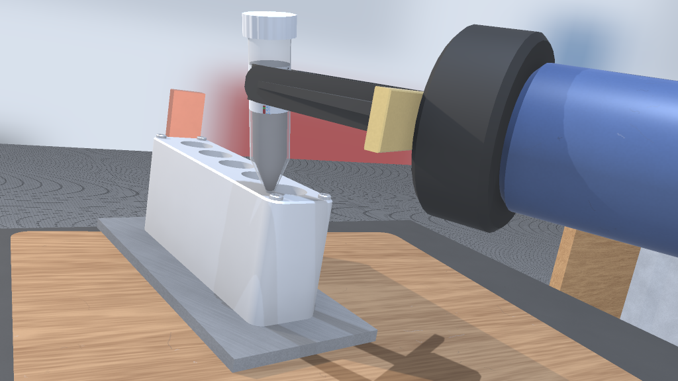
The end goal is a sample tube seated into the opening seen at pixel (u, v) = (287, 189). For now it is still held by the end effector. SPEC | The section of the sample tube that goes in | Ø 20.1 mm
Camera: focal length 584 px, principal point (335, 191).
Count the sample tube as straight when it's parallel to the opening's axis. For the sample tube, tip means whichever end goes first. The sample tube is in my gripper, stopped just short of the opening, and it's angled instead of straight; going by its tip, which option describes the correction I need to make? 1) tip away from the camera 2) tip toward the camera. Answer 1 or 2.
2

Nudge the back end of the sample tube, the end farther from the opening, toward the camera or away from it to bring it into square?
Away from it

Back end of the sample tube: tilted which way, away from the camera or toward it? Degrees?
Toward the camera, 9°

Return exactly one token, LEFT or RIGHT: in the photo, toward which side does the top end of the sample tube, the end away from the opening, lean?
LEFT

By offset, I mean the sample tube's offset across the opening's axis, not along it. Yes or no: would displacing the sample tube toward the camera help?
No

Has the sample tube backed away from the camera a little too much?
No

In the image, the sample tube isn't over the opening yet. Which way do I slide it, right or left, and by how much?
Right, 8.8 mm
